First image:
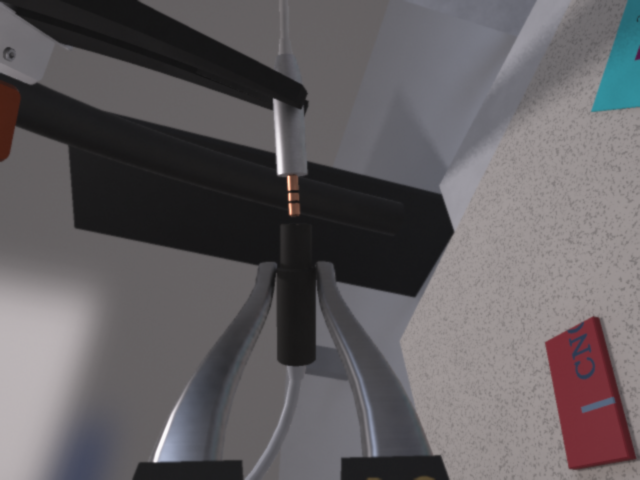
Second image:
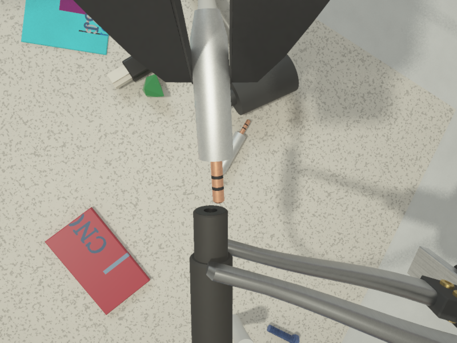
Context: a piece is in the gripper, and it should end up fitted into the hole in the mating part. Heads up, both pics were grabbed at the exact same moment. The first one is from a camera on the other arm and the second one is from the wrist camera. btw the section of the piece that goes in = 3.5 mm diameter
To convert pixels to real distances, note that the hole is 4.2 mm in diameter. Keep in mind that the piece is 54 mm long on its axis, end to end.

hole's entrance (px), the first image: (295, 224)
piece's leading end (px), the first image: (294, 216)
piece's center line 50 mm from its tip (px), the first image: (286, 68)
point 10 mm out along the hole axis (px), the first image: (295, 194)
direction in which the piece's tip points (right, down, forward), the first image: [0.06, 1.00, 0.01]
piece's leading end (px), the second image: (218, 202)
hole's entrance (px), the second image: (210, 210)
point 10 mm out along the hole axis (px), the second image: (210, 178)
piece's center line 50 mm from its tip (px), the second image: (208, 24)
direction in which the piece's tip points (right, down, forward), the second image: [0.05, 0.96, 0.28]
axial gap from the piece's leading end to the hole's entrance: 3 mm
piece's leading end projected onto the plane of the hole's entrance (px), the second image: (218, 210)
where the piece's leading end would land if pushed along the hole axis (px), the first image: (294, 224)

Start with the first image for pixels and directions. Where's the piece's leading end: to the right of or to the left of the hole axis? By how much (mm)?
0 mm

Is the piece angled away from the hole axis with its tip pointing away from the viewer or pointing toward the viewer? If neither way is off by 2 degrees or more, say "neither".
toward

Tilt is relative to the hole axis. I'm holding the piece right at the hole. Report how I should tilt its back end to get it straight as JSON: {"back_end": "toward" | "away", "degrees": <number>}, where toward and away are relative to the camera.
{"back_end": "toward", "degrees": 3}

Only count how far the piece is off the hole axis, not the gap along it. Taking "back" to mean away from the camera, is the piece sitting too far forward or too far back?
too far forward

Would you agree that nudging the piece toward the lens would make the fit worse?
Yes

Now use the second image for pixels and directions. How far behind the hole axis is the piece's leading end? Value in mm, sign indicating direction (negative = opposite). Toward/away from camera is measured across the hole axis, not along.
0

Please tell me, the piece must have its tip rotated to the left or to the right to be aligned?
To the left.

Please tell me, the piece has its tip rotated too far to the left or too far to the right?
Too far to the right.
